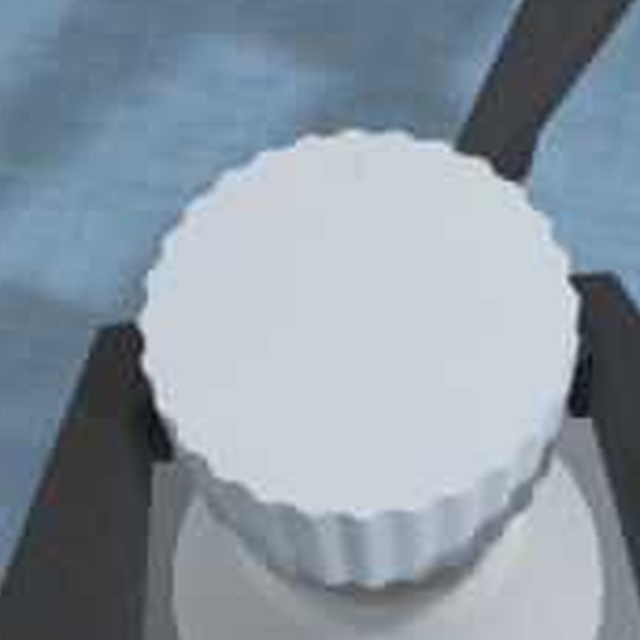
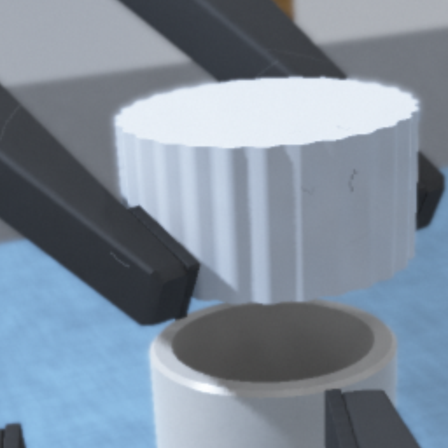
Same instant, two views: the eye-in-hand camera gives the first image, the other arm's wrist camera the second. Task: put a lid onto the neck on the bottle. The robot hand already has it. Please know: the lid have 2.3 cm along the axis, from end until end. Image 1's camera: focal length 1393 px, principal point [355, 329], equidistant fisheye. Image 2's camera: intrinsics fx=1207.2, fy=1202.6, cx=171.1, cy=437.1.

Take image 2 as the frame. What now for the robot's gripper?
It's lined up and straight, so push it straight on.
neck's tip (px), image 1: [373, 451]
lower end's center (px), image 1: [367, 401]
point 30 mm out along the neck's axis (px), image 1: [361, 344]
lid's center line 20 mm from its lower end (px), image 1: [359, 322]
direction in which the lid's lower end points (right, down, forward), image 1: [0.05, 0.46, 0.88]
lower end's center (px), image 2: [269, 251]
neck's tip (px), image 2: [272, 339]
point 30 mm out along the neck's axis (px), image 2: [266, 161]
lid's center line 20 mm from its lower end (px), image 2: [265, 126]
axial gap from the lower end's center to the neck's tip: 15.3 mm
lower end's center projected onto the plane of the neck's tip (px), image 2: [272, 339]
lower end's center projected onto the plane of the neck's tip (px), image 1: [373, 451]
